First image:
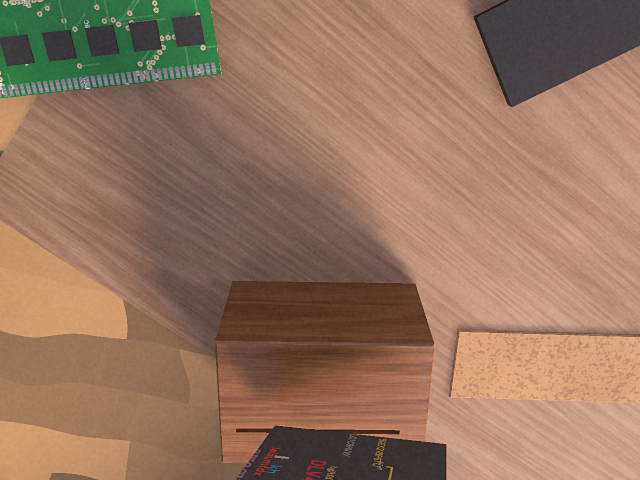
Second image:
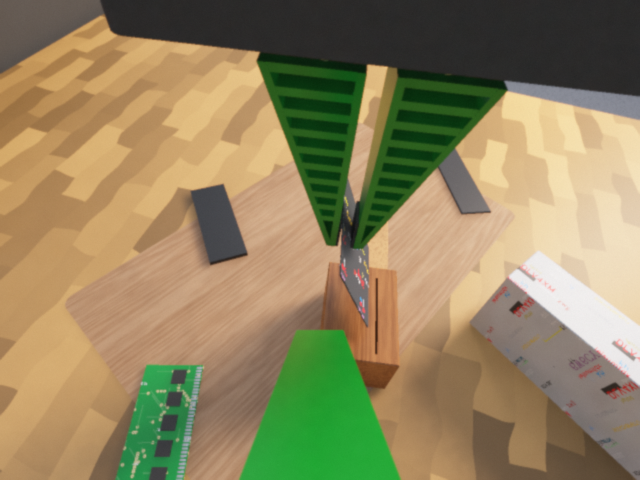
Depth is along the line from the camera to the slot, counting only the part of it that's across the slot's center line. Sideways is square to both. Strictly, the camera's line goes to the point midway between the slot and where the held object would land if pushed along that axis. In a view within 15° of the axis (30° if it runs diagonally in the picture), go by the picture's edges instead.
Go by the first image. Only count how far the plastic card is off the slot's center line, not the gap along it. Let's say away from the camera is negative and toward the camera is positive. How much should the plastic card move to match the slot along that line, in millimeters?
-7.1 mm
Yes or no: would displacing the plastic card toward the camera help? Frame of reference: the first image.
No
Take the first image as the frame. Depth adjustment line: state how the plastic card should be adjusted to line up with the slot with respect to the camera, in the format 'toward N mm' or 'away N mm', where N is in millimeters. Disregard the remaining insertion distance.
away 7.1 mm
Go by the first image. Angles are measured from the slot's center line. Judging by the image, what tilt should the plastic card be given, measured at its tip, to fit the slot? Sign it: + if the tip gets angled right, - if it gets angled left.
-11°
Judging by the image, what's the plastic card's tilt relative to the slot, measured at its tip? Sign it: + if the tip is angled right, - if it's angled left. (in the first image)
11°
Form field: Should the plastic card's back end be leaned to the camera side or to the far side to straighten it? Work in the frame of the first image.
The back end should be leaned 18° to the far side.
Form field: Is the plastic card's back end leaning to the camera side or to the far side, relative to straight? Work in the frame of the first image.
The back end leans 18° to the camera side.
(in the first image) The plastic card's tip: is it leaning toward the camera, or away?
away
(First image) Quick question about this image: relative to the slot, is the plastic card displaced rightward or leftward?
It's displaced rightward.
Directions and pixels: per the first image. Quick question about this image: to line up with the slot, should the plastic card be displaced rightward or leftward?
It should be displaced leftward.
